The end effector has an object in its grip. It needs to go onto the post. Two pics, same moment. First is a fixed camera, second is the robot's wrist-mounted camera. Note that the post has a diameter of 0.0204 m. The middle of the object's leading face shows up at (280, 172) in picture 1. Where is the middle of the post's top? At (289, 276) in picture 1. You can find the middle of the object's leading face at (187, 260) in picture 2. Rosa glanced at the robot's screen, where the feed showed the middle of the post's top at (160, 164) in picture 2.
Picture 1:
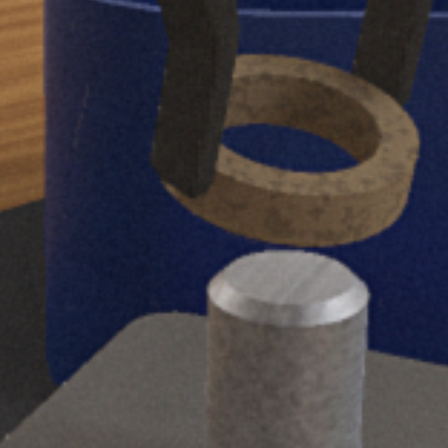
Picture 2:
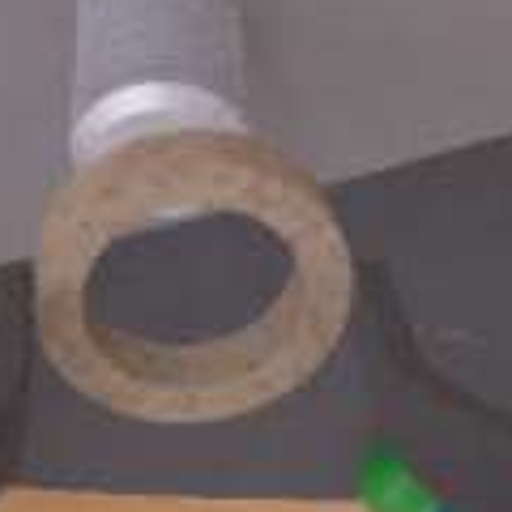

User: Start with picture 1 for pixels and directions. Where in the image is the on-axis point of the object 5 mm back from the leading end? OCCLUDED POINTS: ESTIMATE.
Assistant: (287, 138)
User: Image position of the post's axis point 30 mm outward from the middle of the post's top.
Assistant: (298, 51)
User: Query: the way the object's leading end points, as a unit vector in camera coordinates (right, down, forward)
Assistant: [-0.15, 0.82, 0.55]
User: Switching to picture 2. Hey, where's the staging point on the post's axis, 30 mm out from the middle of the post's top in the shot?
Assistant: (162, 374)
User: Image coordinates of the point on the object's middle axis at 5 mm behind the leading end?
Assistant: (191, 287)
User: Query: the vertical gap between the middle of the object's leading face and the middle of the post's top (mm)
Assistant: 15
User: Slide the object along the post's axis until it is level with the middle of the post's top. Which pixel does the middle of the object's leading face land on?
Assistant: (184, 163)
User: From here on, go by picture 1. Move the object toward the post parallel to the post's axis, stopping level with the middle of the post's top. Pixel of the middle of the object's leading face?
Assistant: (276, 283)
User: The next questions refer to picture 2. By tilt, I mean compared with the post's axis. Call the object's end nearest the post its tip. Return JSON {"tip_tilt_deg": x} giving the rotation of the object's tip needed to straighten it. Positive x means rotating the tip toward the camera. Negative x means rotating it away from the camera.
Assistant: {"tip_tilt_deg": 13}
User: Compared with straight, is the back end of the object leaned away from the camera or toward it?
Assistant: Toward the camera
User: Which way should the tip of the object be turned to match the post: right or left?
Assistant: Right
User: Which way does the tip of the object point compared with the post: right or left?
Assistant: Left
